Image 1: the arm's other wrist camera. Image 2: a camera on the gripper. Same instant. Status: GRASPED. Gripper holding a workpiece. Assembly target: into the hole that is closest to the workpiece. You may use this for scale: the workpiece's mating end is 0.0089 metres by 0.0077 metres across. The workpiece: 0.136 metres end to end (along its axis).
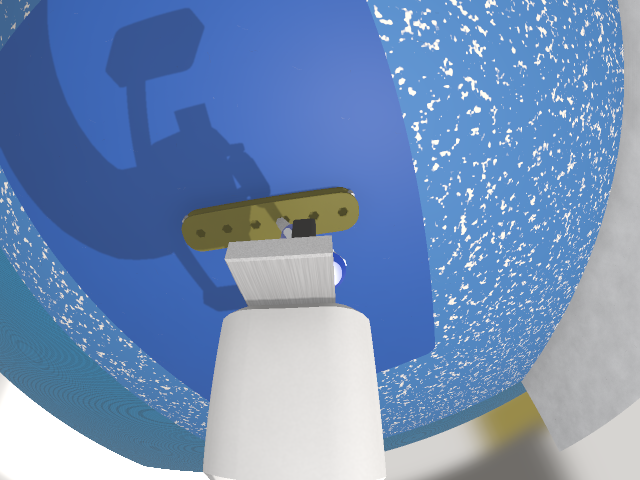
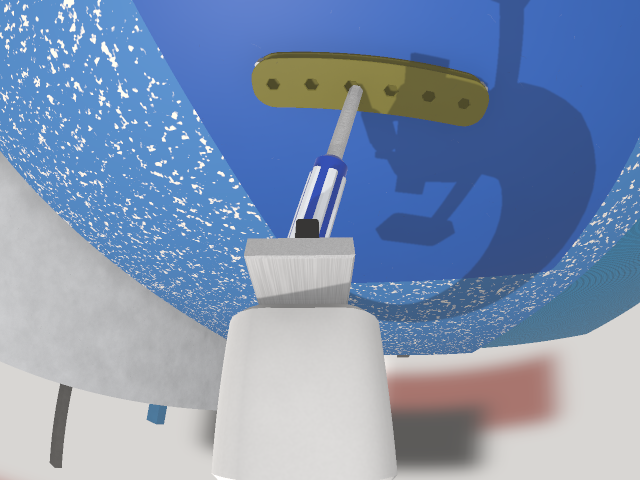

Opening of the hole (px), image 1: (284, 220)
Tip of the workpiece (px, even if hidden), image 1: (280, 222)
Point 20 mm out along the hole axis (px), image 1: (284, 232)
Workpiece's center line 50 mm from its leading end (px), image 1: (290, 233)
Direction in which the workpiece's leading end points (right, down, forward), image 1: [-0.28, -0.22, 0.93]
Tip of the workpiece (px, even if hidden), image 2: (356, 89)
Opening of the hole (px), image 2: (351, 87)
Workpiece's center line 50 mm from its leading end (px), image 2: (337, 147)
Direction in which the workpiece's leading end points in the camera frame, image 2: [0.28, -0.93, 0.24]
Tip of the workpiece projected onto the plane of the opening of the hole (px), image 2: (356, 87)
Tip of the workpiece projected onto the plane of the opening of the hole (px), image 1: (280, 220)
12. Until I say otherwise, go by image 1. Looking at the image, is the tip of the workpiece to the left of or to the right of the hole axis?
Left
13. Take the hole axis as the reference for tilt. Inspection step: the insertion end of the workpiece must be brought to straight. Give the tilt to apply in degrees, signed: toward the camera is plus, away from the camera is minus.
19°
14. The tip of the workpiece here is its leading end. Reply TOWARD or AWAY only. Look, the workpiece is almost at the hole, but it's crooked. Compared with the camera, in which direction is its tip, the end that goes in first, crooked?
AWAY
